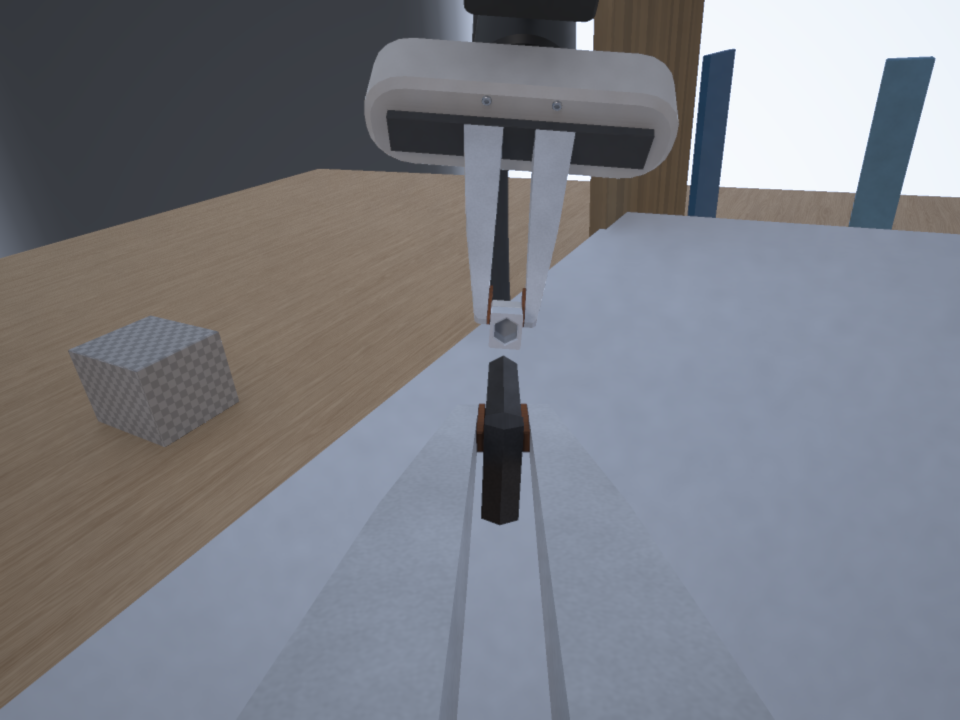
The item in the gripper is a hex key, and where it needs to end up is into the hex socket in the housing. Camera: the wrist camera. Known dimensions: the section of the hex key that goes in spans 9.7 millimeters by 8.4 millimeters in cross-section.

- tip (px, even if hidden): (502, 370)
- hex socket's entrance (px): (505, 331)
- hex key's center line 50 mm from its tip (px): (503, 439)
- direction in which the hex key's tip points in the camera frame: [0.03, -0.29, 0.96]
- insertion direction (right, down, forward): [0.03, -0.29, 0.96]
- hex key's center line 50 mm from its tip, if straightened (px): (503, 439)
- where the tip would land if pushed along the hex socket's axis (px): (502, 323)
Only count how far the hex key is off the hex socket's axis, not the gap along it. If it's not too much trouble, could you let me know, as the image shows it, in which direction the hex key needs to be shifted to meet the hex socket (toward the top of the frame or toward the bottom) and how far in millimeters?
Toward the bottom of the frame, 3.1 mm
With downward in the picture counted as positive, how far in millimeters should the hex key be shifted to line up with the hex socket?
+3.1 mm
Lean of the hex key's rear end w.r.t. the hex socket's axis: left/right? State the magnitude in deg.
0 degrees
